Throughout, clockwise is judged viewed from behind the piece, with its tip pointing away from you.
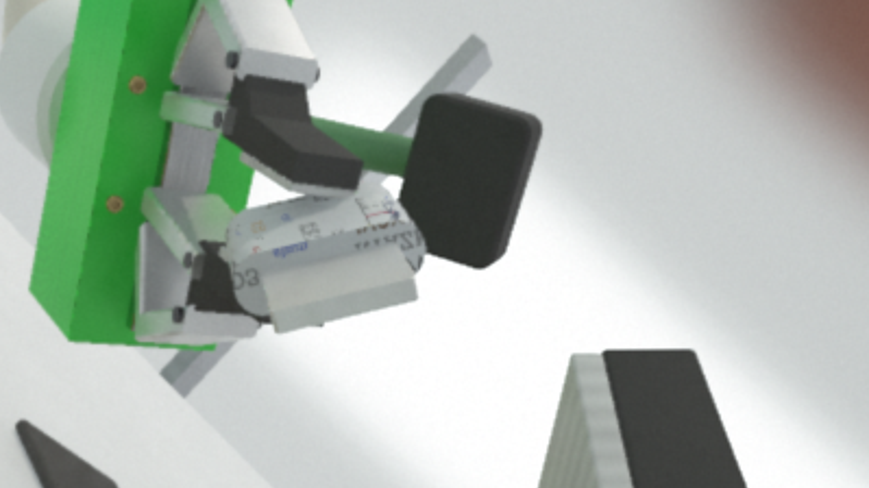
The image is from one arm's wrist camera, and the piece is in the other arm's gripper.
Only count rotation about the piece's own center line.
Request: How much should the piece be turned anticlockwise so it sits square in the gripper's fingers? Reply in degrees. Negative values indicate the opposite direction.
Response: +25.3
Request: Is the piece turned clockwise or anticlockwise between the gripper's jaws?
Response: clockwise
